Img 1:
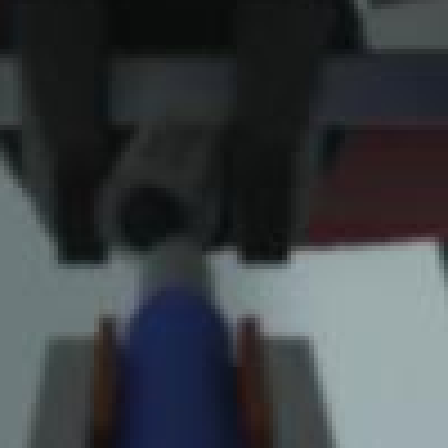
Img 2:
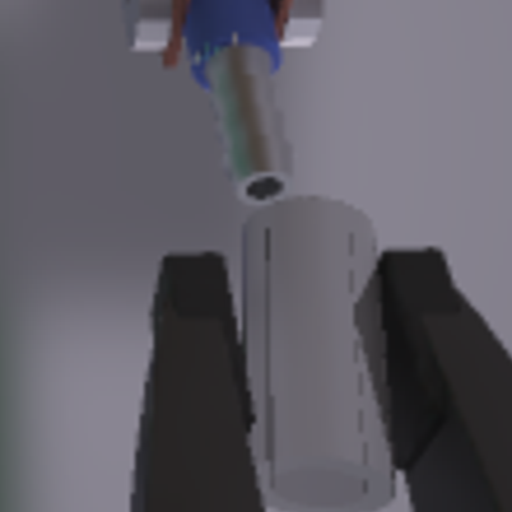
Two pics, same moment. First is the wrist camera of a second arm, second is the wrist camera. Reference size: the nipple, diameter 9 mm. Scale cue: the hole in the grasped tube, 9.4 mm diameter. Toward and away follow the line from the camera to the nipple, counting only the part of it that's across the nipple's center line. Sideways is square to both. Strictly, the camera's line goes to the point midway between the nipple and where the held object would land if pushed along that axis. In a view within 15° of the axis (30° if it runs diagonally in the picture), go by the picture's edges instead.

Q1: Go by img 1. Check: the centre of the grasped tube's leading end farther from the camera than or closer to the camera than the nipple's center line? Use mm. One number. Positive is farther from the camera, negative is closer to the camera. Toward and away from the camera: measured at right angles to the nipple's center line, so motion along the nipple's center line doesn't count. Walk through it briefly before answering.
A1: Img 1: leading end at (152, 219), nipple at (176, 264)
Img 2: leading end at (307, 232), nipple at (264, 188)
Let g be the gap along the axis, d the offset away from img 1's camera, and s the offset to the right in img 1
s ≈ -3.0 mm
In img 1 it looks 5.7 mm out along the axis: 0.4 g - 0.92 d - 0.02 s = 5.7
In img 2 it looks 6.0 mm out along the axis: 0.82 g + 0.55 d - 0.17 s = 6.0
Solving: g = 8.4 mm, d = -2.5 mm
Answer: -2.5
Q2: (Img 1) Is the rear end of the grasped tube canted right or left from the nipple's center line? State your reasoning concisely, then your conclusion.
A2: Leading end at (152, 219)
30 mm back along its center line: (189, 143)
If it were straight, that would be at (154, 143)
The difference has a component of 35.0 px right
At about 6.84 px/mm, that's 35.0 / 6.84 = 5.1 mm
Its rear end leans asin(5.1 / 30) = 10° that way, so its leading end points left
Answer: Right
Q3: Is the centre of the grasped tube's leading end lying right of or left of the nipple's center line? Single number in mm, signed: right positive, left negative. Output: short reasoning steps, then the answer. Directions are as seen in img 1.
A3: Leading end at (152, 219), nipple at (176, 264)
Gap along the axis ≈ 8.4 mm
Pushed straight on, it lands at (151, 245)
Its miss has a component of 25.0 px left
Scale that way ≈ 8.23 px/mm
Offset = 25.0 / 8.23 = 3.0 mm
Answer: -3.0
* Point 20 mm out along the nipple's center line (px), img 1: (175, 205)
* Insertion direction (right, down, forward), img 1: [0.00, 0.49, -0.87]
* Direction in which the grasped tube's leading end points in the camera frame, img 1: [-0.17, 0.49, -0.86]
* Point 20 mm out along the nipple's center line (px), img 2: (297, 330)
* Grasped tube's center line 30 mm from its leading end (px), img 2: (317, 473)
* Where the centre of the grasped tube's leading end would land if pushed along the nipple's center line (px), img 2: (293, 175)
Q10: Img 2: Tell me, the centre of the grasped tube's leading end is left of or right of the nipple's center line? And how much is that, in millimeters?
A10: Right, 3.7 mm
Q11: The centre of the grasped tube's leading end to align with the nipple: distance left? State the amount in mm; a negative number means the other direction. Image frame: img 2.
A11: +3.7
